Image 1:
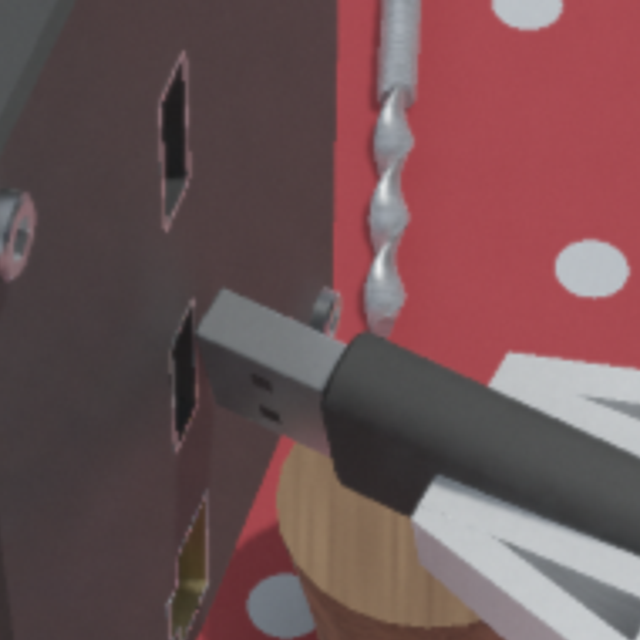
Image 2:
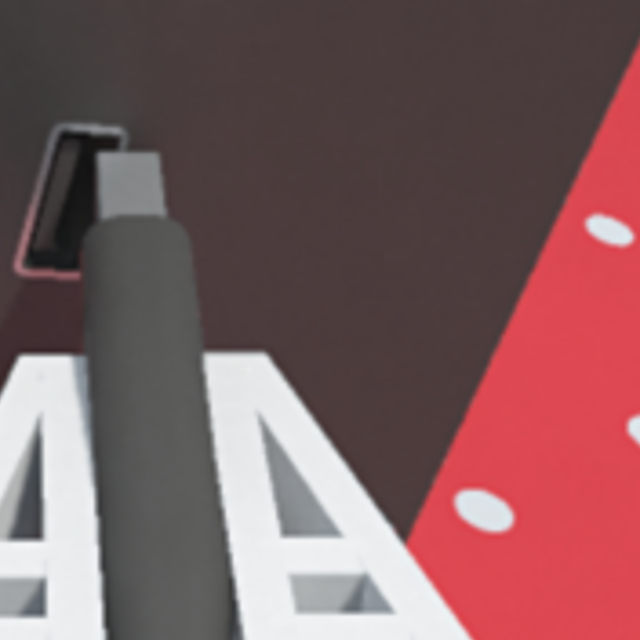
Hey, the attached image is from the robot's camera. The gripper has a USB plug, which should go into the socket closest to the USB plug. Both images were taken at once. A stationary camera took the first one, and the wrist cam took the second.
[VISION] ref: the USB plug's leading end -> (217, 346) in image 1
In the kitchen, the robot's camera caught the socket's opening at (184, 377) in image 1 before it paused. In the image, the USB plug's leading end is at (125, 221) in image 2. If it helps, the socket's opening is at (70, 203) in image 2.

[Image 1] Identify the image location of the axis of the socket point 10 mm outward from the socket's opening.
(304, 409)
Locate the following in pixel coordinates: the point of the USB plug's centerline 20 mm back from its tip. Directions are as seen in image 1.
(438, 449)
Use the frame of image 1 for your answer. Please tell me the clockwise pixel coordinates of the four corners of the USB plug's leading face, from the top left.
(221, 285), (241, 359), (213, 404), (192, 332)
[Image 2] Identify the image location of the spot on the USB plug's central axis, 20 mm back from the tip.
(139, 389)
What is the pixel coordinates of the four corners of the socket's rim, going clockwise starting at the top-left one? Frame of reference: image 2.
(59, 128), (123, 134), (80, 273), (19, 269)
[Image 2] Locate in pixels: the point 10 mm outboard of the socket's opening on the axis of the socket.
(102, 285)
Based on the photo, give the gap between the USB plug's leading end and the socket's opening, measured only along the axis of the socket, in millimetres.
1 mm
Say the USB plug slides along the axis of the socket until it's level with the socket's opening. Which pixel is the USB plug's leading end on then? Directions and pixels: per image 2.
(120, 209)
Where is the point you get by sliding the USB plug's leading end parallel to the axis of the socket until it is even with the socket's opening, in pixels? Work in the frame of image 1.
(200, 341)
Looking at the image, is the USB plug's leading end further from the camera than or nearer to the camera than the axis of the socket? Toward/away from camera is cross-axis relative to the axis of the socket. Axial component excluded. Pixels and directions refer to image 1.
Further
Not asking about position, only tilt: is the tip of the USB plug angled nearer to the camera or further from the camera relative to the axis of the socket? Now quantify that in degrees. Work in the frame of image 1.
Further, 7°
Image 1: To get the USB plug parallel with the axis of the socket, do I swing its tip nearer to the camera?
Yes
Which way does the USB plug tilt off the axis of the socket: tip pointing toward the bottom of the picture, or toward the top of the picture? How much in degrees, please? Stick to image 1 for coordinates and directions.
Up, 9°
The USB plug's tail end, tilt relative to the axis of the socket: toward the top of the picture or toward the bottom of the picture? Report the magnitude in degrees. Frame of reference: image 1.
Down, 9°
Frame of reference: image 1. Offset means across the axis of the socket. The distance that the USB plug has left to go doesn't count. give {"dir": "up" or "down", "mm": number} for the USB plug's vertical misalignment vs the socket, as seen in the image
{"dir": "up", "mm": 3}
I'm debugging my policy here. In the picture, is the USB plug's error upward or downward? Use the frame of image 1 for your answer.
Upward
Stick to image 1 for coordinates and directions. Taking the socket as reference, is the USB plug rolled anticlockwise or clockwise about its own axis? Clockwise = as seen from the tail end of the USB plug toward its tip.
Anticlockwise
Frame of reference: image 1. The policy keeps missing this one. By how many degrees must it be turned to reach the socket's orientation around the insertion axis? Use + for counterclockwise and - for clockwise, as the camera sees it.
-14°
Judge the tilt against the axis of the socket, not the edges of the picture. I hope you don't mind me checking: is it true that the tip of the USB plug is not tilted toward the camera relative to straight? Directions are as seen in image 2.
Yes
